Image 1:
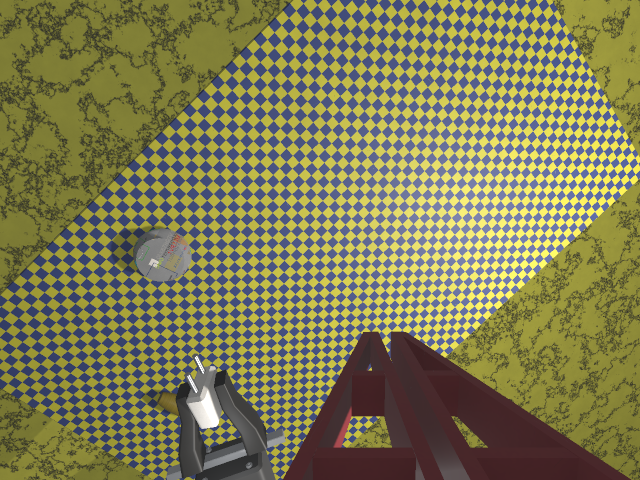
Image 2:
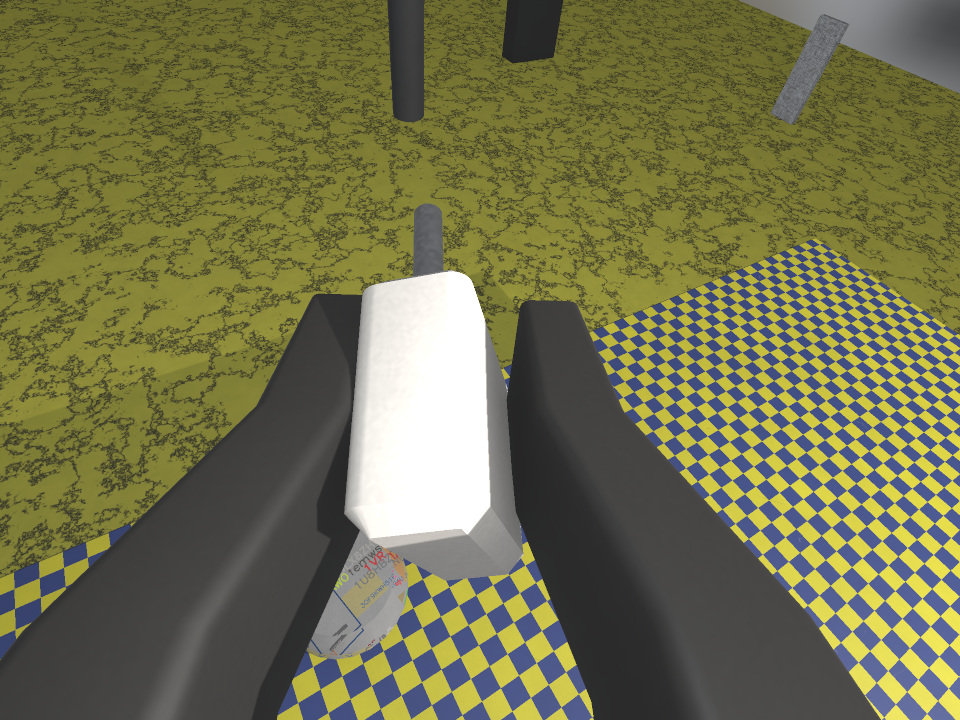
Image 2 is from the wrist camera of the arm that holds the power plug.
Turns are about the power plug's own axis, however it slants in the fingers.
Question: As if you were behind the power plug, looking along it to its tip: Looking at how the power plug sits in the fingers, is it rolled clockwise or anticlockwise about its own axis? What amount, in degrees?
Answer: anticlockwise, 15°
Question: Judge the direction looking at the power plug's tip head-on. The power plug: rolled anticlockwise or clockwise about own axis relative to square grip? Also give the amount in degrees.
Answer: clockwise, 15°
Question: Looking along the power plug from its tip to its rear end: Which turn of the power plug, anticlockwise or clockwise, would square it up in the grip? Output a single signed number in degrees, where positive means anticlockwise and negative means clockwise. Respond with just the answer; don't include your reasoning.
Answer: 15
